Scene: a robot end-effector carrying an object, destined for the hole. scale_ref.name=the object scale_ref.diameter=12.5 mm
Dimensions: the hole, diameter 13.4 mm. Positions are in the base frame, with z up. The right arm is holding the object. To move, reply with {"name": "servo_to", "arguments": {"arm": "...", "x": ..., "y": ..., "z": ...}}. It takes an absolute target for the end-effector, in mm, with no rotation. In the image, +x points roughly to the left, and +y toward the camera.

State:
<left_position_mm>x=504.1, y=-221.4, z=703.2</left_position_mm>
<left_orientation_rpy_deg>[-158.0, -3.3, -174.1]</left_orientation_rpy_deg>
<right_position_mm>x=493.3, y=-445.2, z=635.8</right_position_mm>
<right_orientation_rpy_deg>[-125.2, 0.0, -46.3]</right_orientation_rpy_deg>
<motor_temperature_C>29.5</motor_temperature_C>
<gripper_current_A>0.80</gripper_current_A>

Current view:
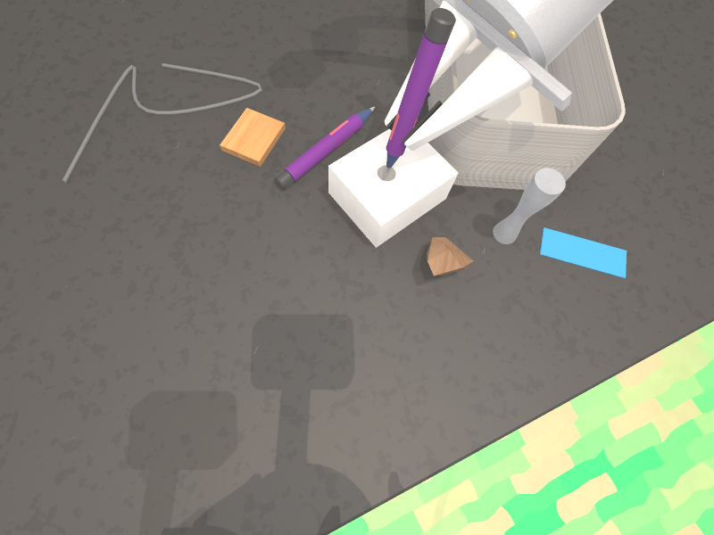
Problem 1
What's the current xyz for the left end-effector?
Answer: x=504.1, y=-221.4, z=703.2
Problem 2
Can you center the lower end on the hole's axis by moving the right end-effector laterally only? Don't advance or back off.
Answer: {"name": "servo_to", "arguments": {"arm": "right", "x": 493.4, "y": -445.3, "z": 635.8}}
